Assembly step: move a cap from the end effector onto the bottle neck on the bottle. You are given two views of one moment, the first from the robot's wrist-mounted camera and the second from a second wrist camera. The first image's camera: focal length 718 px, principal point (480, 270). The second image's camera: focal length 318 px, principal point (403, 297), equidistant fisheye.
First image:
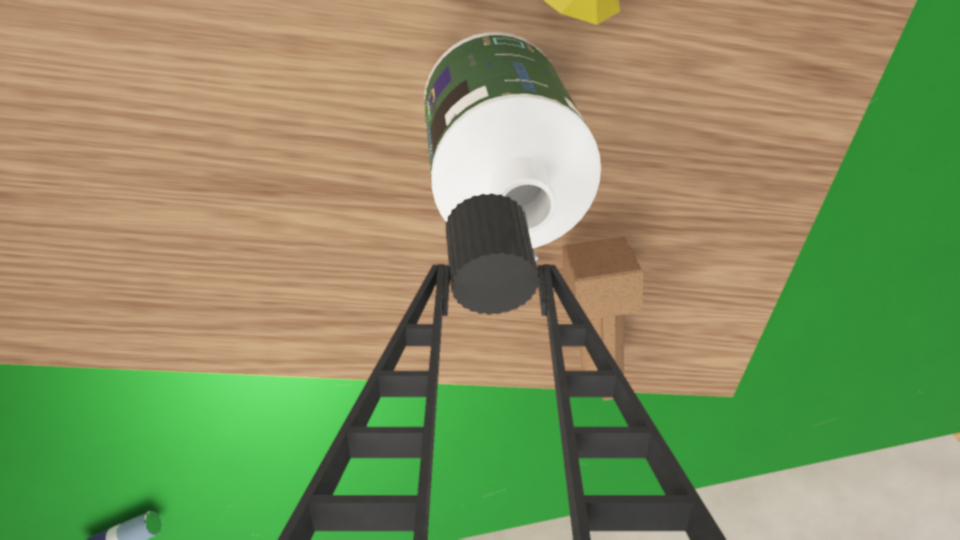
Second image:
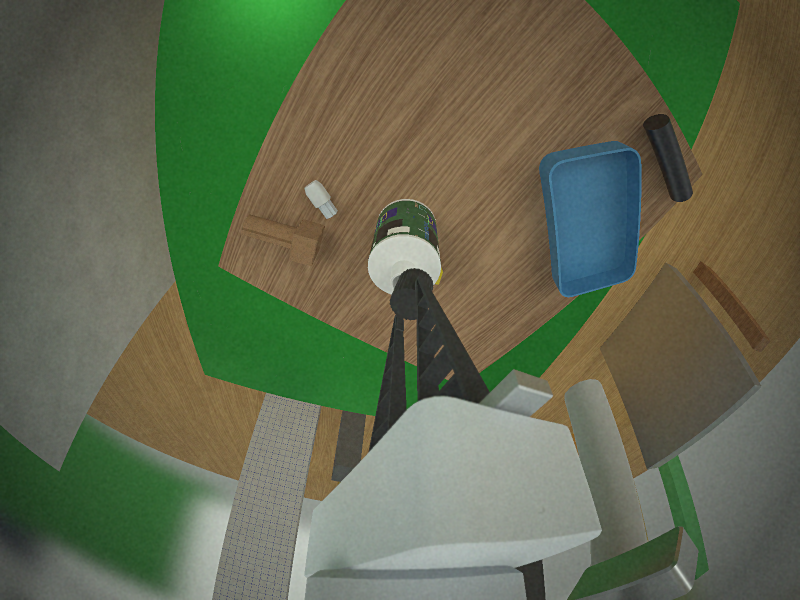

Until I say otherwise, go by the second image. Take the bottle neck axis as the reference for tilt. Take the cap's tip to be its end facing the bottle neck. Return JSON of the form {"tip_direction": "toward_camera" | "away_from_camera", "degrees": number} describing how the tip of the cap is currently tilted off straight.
{"tip_direction": "away_from_camera", "degrees": 5}
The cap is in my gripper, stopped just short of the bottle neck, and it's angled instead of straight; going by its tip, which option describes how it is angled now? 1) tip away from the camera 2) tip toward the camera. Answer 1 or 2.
1
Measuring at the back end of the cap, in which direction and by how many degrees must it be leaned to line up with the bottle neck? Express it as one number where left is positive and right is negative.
-10°
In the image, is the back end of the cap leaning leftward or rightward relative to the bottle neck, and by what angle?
Leftward, 10°
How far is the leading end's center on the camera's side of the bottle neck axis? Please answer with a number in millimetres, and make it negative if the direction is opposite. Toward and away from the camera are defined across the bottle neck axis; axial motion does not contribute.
11.8
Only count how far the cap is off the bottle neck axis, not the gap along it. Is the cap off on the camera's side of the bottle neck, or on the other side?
the camera's side
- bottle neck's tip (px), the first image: (525, 207)
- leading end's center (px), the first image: (485, 224)
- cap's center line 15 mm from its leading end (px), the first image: (491, 259)
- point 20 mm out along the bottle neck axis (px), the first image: (536, 239)
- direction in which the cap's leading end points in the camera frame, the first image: [-0.10, -0.71, 0.70]
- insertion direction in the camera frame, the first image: [-0.10, -0.55, 0.83]
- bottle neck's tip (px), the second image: (403, 283)
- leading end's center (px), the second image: (415, 283)
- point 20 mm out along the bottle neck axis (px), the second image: (402, 301)
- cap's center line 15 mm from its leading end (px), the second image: (411, 295)
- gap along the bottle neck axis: 15.0 mm
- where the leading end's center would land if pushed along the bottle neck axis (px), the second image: (415, 271)
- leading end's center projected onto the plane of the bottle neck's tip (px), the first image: (480, 200)
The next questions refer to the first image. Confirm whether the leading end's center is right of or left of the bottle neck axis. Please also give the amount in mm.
left, 13.3 mm
